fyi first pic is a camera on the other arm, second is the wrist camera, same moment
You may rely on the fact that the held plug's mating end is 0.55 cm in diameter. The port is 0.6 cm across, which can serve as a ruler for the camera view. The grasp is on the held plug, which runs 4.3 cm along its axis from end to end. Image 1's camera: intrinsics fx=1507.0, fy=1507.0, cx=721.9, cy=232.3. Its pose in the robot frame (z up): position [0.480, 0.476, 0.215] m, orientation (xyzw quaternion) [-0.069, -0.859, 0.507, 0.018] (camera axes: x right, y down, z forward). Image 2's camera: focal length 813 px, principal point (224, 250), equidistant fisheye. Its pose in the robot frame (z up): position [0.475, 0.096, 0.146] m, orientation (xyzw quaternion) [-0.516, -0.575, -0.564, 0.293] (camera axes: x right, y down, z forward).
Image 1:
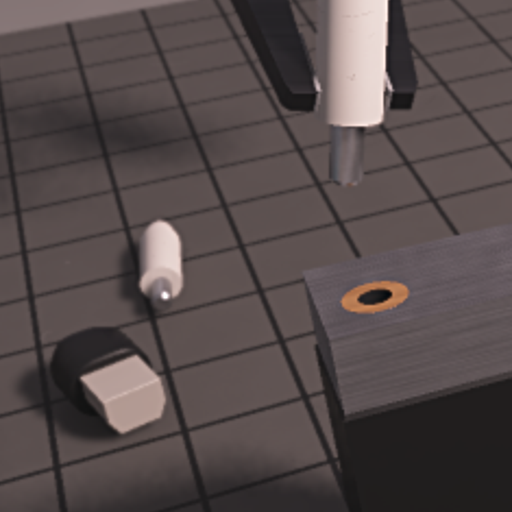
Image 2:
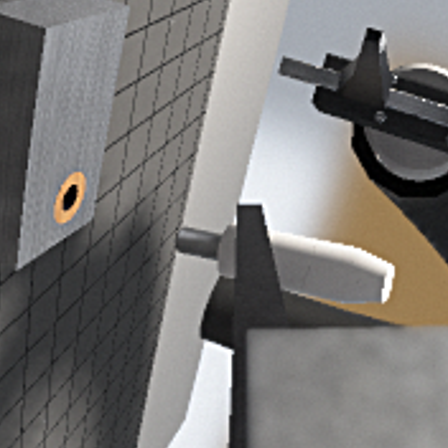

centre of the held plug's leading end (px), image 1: (345, 182)
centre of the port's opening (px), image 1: (375, 297)
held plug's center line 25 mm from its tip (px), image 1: (351, 31)
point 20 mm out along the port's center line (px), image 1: (355, 191)
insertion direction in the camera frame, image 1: [0.07, 0.90, 0.43]
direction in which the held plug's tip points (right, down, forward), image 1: [-0.12, 0.94, 0.32]
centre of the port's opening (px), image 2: (70, 197)
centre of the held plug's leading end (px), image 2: (179, 238)
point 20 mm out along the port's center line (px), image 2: (153, 233)
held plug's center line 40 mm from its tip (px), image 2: (370, 280)
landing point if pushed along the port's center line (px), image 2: (80, 197)
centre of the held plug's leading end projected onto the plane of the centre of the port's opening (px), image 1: (370, 310)
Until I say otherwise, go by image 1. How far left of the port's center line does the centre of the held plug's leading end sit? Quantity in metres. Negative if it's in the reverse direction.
0.0012
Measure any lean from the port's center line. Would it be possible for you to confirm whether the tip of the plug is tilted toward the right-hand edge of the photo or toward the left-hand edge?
It is tilted toward the left-hand edge.
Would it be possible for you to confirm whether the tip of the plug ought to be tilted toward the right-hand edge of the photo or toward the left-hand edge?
It ought to be tilted toward the right-hand edge.
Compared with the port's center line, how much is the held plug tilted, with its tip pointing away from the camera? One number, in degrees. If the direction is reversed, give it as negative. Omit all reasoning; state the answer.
-3
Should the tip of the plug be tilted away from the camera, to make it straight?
Yes
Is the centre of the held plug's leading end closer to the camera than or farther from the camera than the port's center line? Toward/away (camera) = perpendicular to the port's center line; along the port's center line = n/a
closer
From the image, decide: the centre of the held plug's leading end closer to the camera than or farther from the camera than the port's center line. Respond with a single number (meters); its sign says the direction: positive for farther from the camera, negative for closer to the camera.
-0.0048
